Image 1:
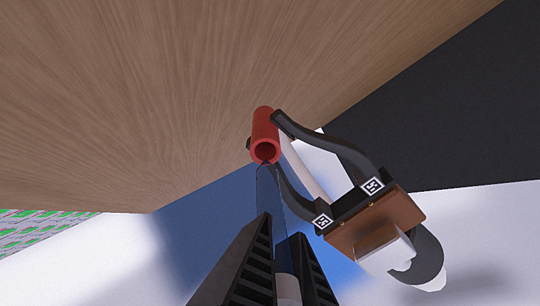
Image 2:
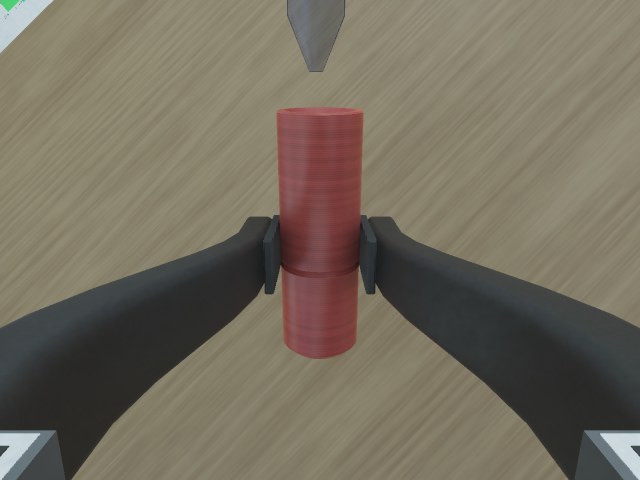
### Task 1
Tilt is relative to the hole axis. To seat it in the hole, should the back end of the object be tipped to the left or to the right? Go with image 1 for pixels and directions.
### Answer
left
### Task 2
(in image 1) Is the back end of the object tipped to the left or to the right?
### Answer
right
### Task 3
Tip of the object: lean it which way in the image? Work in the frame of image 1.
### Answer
Right
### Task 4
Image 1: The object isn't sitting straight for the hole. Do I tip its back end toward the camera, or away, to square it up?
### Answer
Toward
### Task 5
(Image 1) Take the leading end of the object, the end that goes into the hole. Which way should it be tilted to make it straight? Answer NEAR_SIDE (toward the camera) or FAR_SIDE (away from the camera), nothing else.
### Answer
FAR_SIDE
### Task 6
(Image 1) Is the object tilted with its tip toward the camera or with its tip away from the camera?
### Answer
It's tilted 2° with its tip toward the camera.
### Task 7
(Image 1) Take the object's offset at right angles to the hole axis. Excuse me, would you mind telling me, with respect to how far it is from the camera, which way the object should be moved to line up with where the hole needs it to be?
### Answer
Nearer the camera
